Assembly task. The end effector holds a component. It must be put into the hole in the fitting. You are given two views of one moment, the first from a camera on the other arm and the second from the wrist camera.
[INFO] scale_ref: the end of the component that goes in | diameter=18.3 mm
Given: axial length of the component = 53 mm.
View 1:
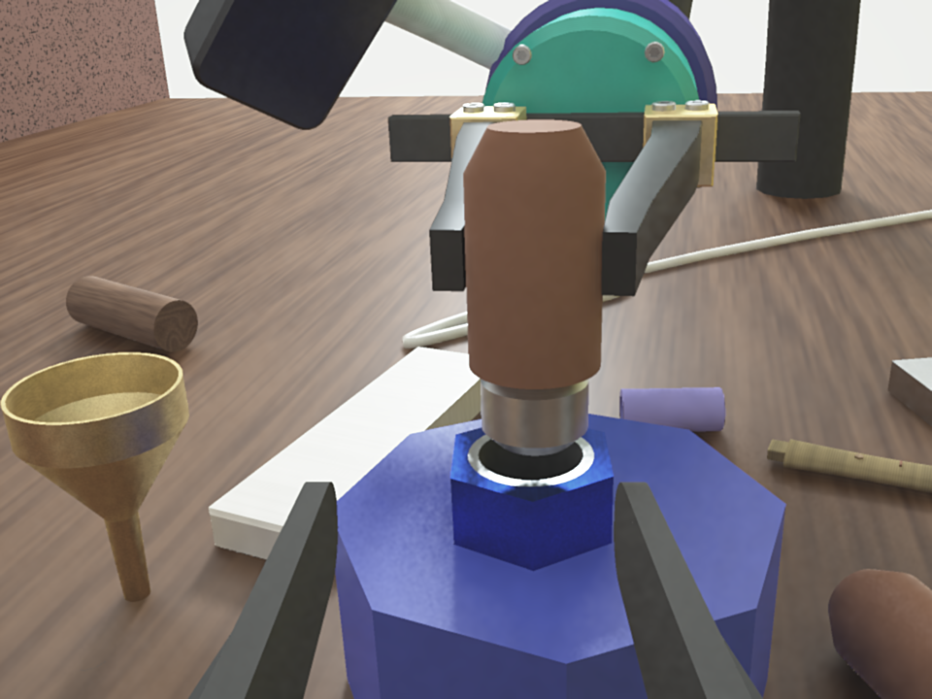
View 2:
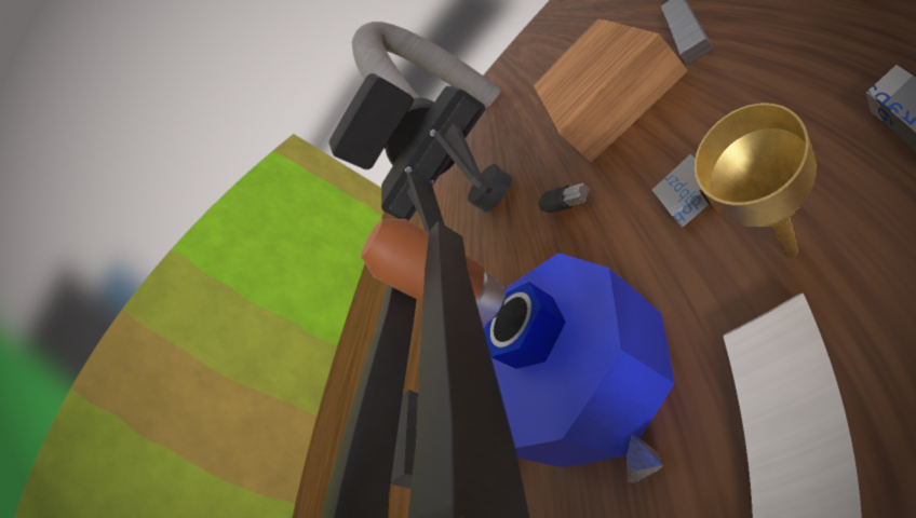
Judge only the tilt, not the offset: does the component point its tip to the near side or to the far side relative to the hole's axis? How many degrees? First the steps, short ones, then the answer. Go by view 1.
If it were straight, the component would be seen about 62° from end-on
It's seen about 64° from end-on
Its tail end leans 64 - 62 = 2° to the far side, so its tip points to the near side
Final answer: near side, 2°
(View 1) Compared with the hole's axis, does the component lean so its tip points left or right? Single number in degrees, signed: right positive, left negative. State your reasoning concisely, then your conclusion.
Tip at [534, 438]
50 mm back along its center line: [533, 146]
If it were straight, that would be at [531, 148]
The difference has a component of 2.9 px right
At about 6.54 px/mm, that's 2.9 / 6.54 = 0.4 mm
Its tail end leans asin(0.4 / 50) = 0° that way
Final answer: 0
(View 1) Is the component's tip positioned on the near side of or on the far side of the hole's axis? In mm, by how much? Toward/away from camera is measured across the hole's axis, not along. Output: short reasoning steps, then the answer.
View 1: tip at [534, 438], hole at [530, 454]
View 2: tip at [494, 305], hole at [509, 319]
Let g be the gap along the axis, d the offset away from view 1's camera, and s the offset to the right in view 1
s ≈ 0.7 mm
In view 1 it looks 2.7 mm out along the axis: 0.88 g + 0.48 d = 2.7
In view 2 it looks 7.9 mm out along the axis: 0.84 g - 0.48 d + 0.25 s = 7.9
Solving: g = 6.1 mm, d = -5.5 mm
Final answer: near side, 5.5 mm
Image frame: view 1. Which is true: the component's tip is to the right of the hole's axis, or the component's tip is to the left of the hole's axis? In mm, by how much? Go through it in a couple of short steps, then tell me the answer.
Tip at [534, 438], hole at [530, 454]
Gap along the axis ≈ 6.0 mm
Pushed straight in, it lands at [535, 469]
Its miss has a component of 4.2 px right
Scale that way ≈ 5.63 px/mm
Offset = 4.2 / 5.63 = 0.7 mm
Final answer: right, 0.7 mm
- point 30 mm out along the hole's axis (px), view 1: [528, 297]
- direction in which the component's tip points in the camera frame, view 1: [0.03, 0.94, 0.35]
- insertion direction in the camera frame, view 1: [0.04, 0.92, 0.38]
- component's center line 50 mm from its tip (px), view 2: [379, 242]
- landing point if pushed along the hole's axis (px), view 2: [505, 311]
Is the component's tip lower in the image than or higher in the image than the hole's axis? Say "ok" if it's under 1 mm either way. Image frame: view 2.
higher
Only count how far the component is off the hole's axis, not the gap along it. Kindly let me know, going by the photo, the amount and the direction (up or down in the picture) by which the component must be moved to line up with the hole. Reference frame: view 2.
Down, 1.8 mm
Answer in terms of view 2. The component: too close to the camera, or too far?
Too far
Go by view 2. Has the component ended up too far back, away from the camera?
Yes
